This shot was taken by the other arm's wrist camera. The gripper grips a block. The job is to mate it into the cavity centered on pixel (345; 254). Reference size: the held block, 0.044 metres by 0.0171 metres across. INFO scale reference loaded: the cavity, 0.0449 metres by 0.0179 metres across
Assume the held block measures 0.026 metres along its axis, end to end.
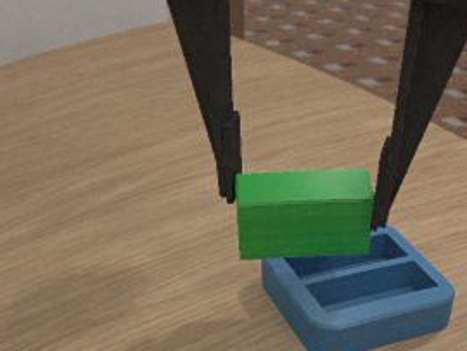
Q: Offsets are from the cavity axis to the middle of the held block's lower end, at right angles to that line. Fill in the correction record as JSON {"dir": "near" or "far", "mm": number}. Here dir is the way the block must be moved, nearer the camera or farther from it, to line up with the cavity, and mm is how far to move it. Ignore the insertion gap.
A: {"dir": "far", "mm": 11.9}

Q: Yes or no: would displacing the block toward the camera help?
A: No

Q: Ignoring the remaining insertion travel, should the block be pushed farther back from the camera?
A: Yes.

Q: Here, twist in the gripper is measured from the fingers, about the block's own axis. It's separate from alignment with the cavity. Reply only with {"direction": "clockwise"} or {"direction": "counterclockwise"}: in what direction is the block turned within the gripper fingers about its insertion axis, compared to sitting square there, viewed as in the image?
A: {"direction": "counterclockwise"}

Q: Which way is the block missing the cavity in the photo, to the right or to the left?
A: It's missing it to the left.

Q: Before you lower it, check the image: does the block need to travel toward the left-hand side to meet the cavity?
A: No

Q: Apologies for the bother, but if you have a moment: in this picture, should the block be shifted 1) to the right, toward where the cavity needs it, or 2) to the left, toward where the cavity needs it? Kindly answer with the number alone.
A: 1

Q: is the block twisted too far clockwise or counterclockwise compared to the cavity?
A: clockwise

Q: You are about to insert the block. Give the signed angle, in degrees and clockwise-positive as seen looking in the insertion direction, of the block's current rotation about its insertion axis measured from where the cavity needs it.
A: +18°

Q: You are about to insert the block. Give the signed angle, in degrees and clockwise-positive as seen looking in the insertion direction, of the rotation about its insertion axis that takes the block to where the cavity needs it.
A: -18°

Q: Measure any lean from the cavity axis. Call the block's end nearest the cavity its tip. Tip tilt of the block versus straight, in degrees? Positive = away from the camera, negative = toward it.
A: +12°
